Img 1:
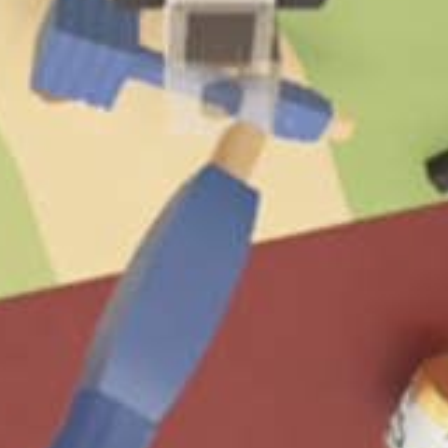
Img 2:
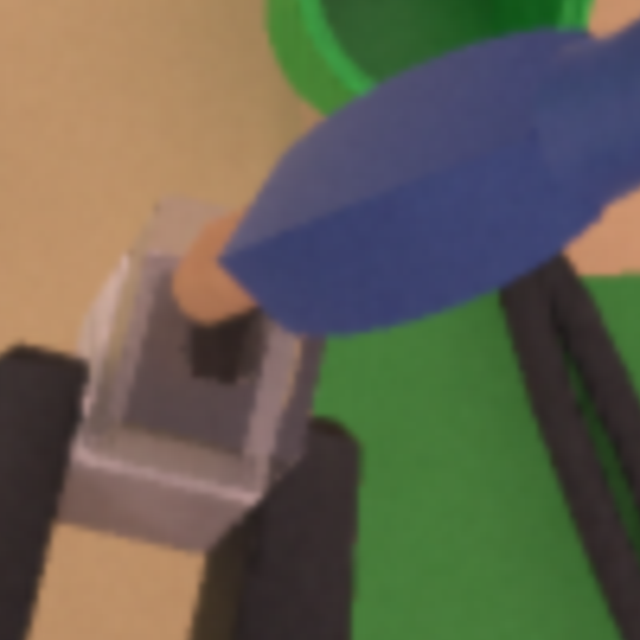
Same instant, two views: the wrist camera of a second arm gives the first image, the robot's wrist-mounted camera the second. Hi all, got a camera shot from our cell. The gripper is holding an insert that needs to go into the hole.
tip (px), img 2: [210, 271]
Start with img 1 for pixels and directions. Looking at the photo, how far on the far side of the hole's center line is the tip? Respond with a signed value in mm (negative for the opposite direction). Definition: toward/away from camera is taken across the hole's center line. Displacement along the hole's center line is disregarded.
1.8
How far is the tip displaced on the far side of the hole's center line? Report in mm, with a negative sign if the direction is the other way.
1.8
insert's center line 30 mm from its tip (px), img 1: [113, 412]
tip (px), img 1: [245, 134]
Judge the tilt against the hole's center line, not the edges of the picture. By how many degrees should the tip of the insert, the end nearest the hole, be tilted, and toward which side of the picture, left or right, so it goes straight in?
26° to the left
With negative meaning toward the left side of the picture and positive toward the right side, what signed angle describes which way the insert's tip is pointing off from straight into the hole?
+26°
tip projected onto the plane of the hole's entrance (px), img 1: [243, 110]
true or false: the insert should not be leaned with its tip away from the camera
false
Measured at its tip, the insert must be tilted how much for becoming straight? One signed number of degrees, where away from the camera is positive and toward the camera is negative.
+3°
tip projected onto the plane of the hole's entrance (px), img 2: [198, 288]
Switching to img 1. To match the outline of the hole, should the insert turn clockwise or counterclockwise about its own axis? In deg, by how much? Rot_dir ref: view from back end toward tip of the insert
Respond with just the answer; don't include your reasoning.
counterclockwise, 20 deg
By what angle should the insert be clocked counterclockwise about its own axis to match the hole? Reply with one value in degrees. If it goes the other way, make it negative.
20
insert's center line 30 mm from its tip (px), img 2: [594, 122]
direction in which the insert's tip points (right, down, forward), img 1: [0.43, -0.74, 0.52]
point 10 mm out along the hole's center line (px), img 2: [274, 268]
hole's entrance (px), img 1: [222, 101]
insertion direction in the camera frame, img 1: [0.00, -0.77, 0.64]
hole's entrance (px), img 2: [230, 325]
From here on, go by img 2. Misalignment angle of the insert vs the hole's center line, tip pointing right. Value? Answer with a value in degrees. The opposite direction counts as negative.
-26
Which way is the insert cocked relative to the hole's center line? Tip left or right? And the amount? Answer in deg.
left, 26 deg
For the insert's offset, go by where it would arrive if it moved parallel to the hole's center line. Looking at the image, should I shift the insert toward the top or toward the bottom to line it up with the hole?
Shift it toward the bottom of the image.
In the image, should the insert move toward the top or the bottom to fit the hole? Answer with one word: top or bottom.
bottom
